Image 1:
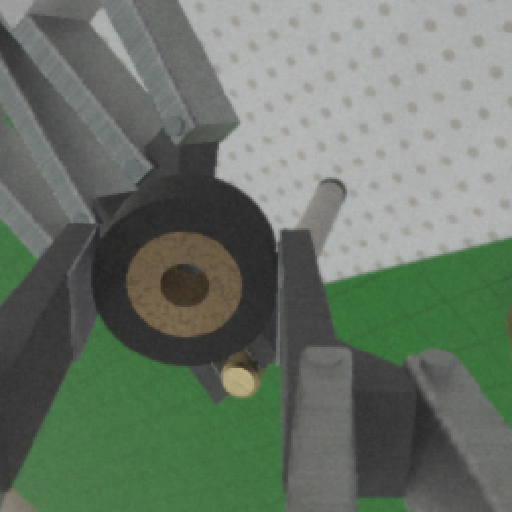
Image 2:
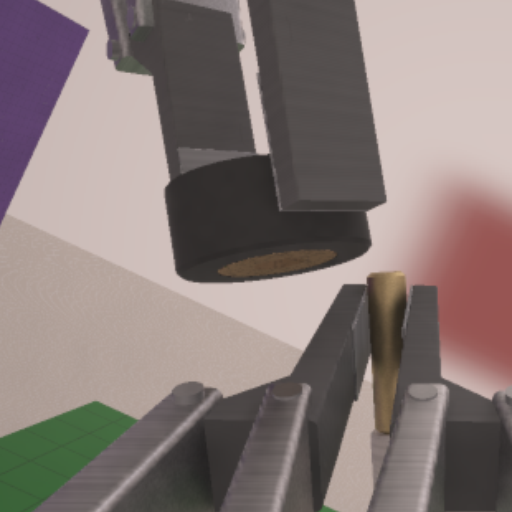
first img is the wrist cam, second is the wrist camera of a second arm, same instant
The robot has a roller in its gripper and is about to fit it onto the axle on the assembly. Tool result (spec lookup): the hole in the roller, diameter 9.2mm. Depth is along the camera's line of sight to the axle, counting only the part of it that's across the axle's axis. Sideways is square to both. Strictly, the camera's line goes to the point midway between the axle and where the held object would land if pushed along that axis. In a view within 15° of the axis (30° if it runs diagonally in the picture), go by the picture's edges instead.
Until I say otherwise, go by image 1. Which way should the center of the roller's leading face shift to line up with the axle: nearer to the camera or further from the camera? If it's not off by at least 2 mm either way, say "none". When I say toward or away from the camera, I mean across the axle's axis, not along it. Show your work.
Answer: Image 1: leading end at (192, 253), axle at (238, 381)
Image 2: leading end at (279, 263), axle at (386, 272)
Let g be the gap along the axis, d the offset away from image 1's camera, and s the offset to the right in image 1
s ≈ -23.0 mm
In image 1 it looks -19.1 mm out along the axis: 0.57 g + 0.81 d + 0.09 s = -19.1
In image 2 it looks 2.7 mm out along the axis: 1.0 g + 0.01 d + 0.04 s = 2.7
Solving: g = 3.9 mm, d = -23.7 mm
=> Further

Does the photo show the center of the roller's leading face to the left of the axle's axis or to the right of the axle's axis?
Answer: Left

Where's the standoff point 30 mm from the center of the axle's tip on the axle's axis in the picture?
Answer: (197, 466)

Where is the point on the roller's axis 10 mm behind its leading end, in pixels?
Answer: (187, 273)

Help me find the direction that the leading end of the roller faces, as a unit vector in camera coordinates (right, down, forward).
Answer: [-0.03, -0.35, 0.94]

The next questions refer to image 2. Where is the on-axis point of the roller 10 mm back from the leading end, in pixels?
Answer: (270, 212)

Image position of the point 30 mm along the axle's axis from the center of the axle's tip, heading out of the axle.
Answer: (378, 142)

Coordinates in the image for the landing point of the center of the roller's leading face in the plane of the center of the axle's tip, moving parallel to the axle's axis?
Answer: (280, 284)

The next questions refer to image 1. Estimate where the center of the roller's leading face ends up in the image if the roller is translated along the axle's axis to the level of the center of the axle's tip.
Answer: (198, 246)
